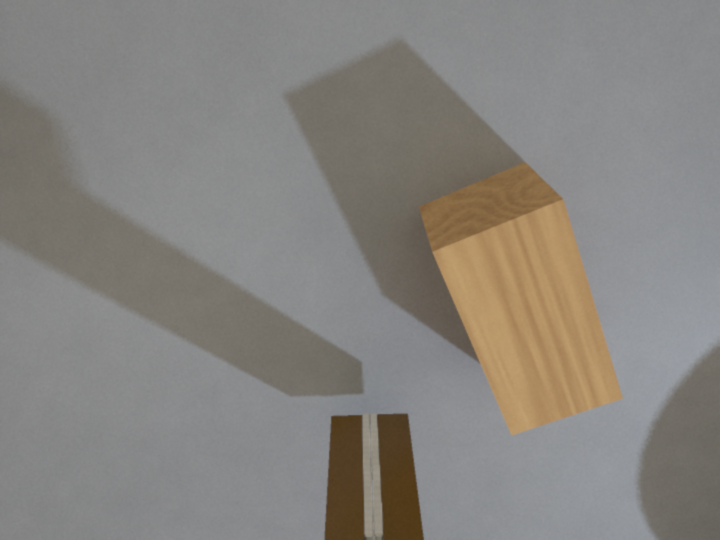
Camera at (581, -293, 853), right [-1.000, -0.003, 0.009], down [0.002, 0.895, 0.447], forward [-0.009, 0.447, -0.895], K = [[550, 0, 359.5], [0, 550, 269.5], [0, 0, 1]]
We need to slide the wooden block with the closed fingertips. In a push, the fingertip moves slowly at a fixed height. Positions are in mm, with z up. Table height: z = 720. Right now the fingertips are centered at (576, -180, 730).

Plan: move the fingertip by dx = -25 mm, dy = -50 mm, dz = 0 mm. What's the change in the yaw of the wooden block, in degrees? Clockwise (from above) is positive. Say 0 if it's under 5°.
22
